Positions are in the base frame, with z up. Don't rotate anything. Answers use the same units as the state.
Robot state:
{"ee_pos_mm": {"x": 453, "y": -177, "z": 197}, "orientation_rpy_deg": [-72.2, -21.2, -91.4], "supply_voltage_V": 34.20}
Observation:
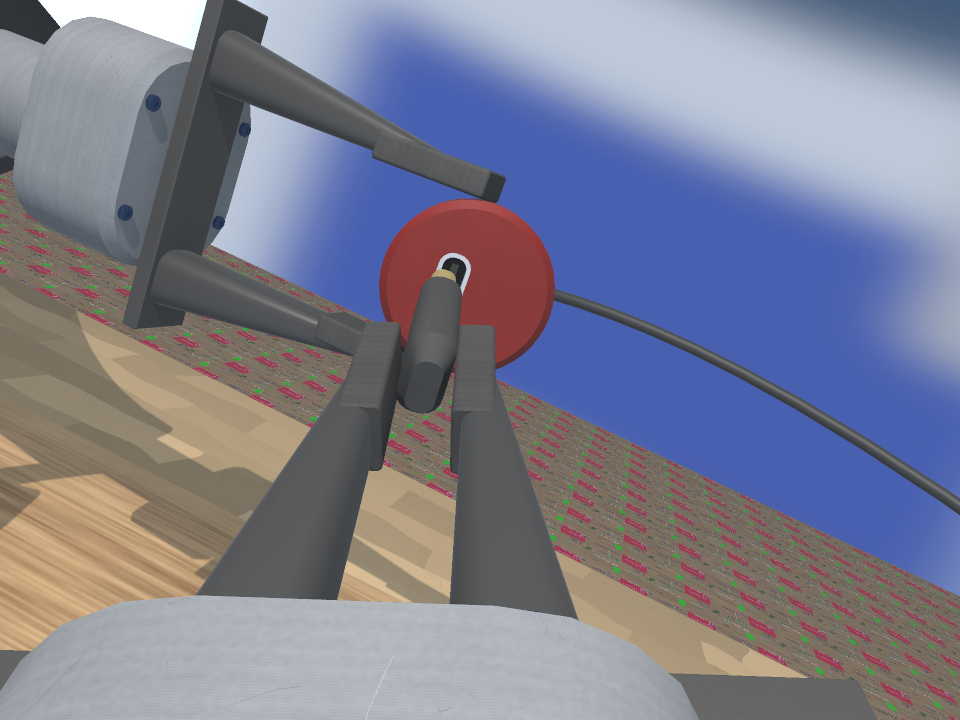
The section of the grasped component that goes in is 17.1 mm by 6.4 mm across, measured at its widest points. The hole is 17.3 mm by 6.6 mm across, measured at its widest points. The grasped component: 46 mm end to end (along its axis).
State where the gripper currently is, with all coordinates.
{"x": 453, "y": -177, "z": 197}
